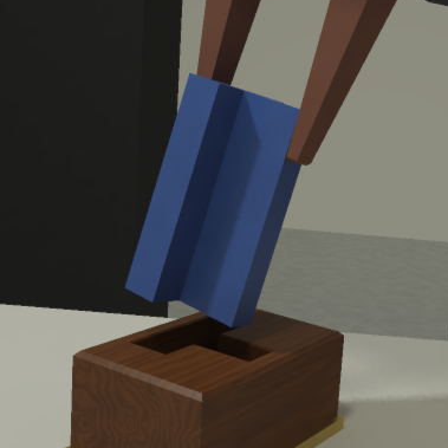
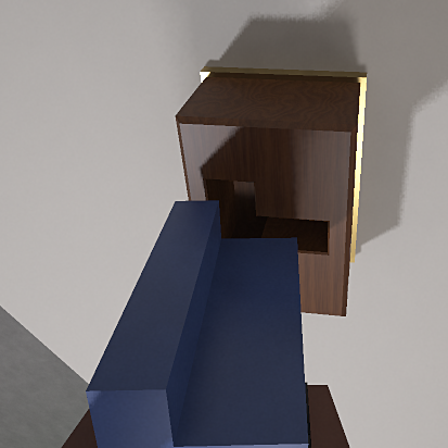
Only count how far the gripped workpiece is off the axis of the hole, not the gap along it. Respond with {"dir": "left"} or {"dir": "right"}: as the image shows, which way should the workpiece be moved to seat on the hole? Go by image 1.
{"dir": "right"}
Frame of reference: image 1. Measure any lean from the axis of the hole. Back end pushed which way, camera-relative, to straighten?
Toward the camera.
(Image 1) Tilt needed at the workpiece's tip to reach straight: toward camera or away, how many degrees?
Away, 2°
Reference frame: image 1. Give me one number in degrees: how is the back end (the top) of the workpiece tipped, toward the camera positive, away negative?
-2°
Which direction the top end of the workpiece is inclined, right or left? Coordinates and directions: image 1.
It is inclined to the right.
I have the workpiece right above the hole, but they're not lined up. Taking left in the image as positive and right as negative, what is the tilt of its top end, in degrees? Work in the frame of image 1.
-14°
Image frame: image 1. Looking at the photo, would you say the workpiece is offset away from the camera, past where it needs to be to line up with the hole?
Yes
